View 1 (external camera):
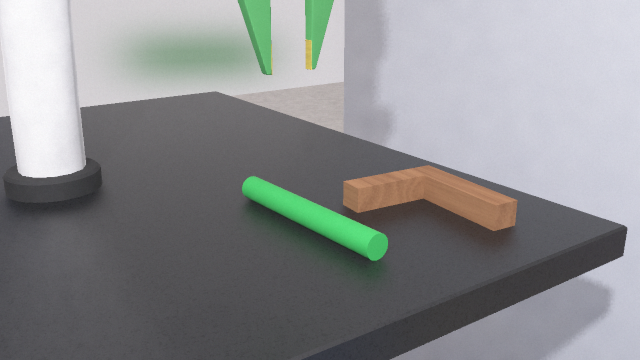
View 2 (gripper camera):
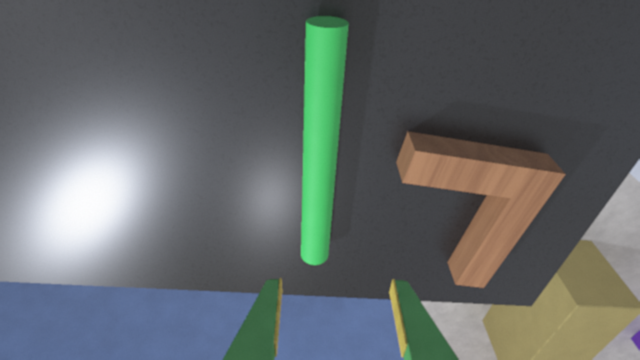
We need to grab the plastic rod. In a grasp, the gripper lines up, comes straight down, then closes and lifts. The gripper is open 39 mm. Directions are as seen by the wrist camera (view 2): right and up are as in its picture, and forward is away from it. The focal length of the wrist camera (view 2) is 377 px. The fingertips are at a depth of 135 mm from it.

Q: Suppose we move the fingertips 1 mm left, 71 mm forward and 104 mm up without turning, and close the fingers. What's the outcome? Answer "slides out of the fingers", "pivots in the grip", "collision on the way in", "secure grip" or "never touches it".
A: secure grip

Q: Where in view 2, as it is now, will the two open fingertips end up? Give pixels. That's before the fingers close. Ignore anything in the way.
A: (294, 58) and (365, 60)

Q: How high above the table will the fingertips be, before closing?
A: 7 mm
